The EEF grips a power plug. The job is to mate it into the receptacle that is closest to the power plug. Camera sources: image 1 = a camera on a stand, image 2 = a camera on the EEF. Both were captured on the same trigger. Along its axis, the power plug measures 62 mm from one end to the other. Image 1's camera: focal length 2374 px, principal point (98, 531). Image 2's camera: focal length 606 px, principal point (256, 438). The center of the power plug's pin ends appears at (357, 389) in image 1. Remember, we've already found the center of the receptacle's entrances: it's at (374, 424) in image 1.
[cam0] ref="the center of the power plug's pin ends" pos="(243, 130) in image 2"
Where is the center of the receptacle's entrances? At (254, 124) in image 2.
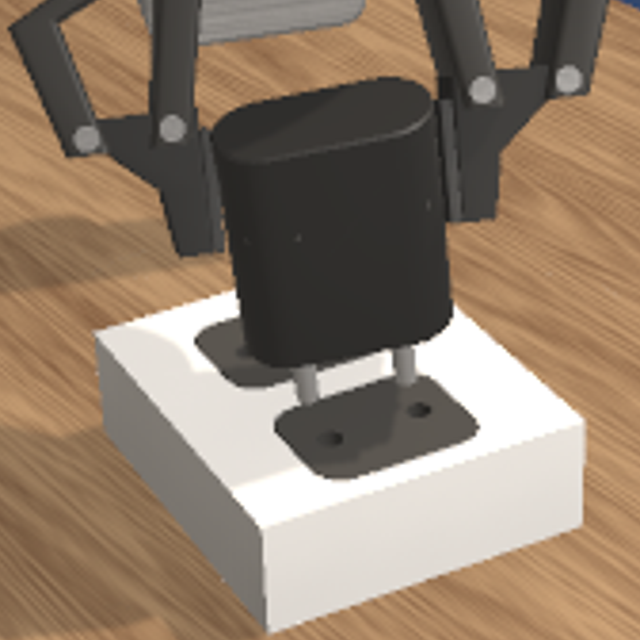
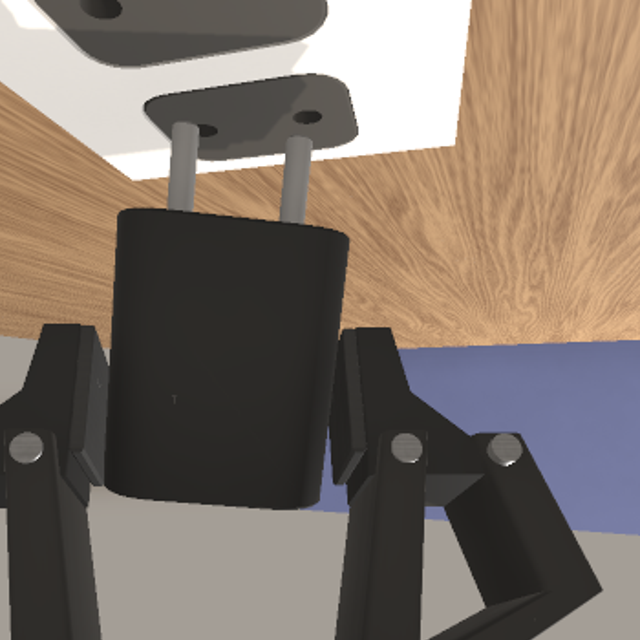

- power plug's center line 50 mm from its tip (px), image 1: (328, 173)
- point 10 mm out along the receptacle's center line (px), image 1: (373, 380)
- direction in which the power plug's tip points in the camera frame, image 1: [0.17, 0.72, 0.67]
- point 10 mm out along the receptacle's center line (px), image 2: (254, 182)
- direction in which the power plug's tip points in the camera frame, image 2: [0.10, -0.98, -0.17]
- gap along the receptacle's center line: 4.0 mm
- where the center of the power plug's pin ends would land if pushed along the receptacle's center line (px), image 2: (243, 105)
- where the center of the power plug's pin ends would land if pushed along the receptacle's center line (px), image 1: (357, 407)

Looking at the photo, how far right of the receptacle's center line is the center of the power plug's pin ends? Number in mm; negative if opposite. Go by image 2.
-1.9

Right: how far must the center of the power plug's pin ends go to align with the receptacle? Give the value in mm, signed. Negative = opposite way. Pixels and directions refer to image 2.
1.9

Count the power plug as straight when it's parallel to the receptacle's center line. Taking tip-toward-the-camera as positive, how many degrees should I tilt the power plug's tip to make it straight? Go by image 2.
-6.1 degrees

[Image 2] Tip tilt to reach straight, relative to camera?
6.1° away from the camera.

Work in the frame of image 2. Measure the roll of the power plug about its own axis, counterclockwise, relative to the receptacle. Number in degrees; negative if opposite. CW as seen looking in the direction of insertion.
-19.0

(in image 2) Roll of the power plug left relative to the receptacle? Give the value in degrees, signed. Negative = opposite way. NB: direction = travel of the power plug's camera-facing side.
-19.0

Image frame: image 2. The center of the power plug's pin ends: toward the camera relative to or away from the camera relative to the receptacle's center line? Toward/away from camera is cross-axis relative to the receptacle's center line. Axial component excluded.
toward

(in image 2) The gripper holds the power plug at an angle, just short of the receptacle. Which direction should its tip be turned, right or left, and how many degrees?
Left, 5.6 degrees

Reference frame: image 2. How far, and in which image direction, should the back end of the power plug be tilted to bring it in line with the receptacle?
5.6° to the right

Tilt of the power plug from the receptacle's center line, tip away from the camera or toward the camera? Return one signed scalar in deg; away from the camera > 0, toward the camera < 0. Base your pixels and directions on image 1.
7.0

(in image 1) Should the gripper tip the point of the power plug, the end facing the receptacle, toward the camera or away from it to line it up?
Toward the camera
